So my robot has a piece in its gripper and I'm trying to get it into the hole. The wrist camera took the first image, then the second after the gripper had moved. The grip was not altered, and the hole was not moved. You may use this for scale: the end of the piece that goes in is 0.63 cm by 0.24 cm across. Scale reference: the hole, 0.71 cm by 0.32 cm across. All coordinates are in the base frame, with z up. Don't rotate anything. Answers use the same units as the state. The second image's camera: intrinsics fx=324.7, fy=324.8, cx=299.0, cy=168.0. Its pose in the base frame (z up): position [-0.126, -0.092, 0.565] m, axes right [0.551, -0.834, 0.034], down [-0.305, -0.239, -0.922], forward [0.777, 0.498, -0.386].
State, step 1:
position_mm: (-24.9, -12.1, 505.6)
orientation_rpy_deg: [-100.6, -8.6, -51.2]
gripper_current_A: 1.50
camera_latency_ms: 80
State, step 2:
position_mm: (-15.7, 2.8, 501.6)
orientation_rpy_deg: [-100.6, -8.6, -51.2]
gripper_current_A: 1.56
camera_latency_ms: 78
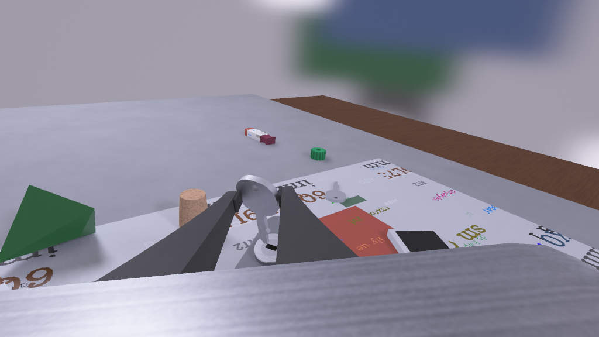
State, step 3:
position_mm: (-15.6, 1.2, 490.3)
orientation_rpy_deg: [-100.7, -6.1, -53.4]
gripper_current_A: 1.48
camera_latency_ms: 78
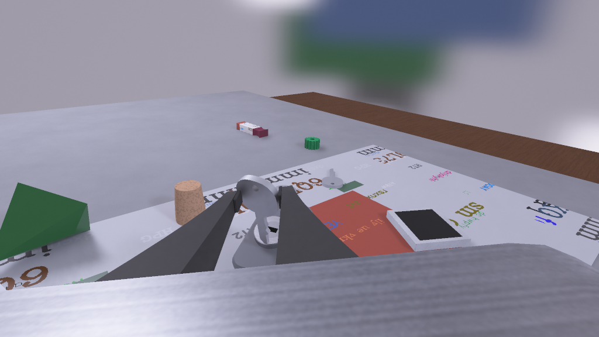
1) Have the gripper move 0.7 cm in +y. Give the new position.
(-15.6, 8.2, 490.3)
